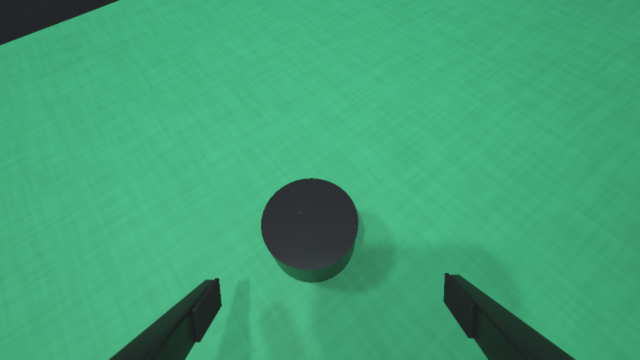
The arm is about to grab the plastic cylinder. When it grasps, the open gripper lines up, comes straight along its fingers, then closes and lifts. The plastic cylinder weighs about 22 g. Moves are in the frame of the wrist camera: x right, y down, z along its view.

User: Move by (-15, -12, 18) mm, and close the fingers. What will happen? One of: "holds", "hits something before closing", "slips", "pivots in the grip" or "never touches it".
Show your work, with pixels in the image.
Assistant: Open fingertips: (199, 245) and (388, 240)
Their height above the table: 12 mm
Way in: clear.
The fingers overlap it by 17 mm from their tips.
Width at the pads: 36 mm
Once gripped, the pads press on it about 5° from head-on.
Weight: about 22 g
Center of mass: (311, 230)
The pads can hold that.
Answer: holds

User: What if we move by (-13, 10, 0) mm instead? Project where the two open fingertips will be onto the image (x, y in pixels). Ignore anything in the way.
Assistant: (184, 320) and (406, 316)
